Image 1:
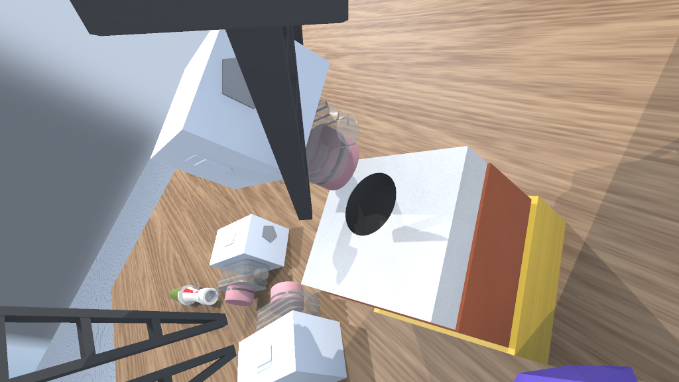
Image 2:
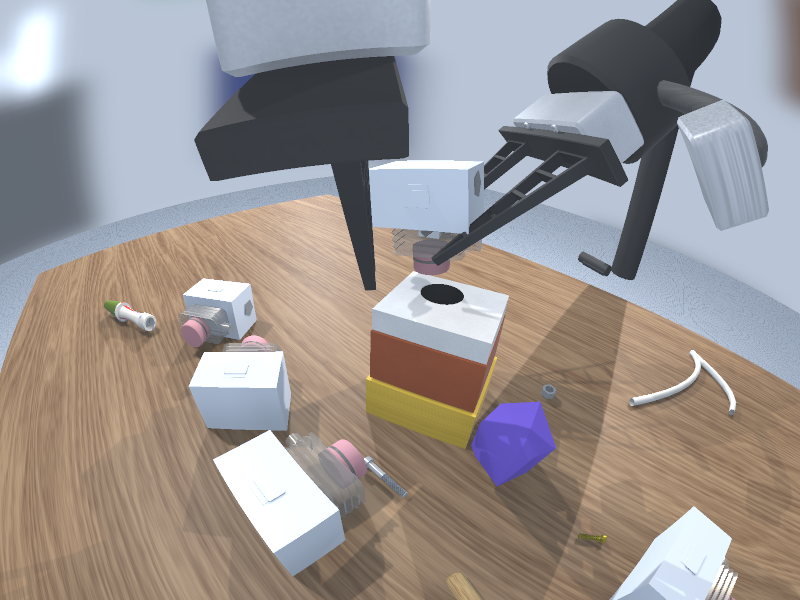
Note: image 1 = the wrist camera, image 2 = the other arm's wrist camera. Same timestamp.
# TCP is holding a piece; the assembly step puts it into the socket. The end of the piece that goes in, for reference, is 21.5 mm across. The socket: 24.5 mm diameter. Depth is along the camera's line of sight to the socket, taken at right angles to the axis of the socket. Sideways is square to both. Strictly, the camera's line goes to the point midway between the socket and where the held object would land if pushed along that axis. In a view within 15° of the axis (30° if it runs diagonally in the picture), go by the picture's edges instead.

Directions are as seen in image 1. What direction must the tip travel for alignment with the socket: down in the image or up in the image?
Down

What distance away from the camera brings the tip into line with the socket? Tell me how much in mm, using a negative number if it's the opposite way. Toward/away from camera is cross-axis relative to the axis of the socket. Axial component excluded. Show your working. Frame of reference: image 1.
Image 1: tip at (342, 164), socket at (369, 203)
Image 2: tip at (431, 267), socket at (442, 293)
Let g be the gap along the axis, d the offset away from image 1's camera, and s the offset downward in image 1
s ≈ -7.4 mm
In image 1 it looks 16.1 mm out along the axis: 0.75 g + 0.66 d + 0.02 s = 16.1
In image 2 it looks -8.0 mm across the axis (right is positive): -0.8 d - 0.6 s = -8.0
Solving: g = 8.0 mm, d = 15.6 mm
=> -15.6

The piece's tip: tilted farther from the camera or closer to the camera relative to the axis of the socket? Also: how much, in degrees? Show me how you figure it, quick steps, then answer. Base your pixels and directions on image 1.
If it were straight, the piece would be seen about 55° from end-on
It's seen about 60° from end-on
Its rear end leans 60 - 55 = 5° farther from the camera, so its tip points closer to the camera
=> Closer, 5°
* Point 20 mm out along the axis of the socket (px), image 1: (329, 181)
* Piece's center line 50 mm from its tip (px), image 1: (216, 107)
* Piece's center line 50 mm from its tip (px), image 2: (428, 183)
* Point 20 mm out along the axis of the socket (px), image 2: (446, 260)
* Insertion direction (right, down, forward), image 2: [-0.06, 0.87, 0.49]
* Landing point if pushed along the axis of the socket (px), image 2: (430, 280)
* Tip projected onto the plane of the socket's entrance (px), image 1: (356, 173)
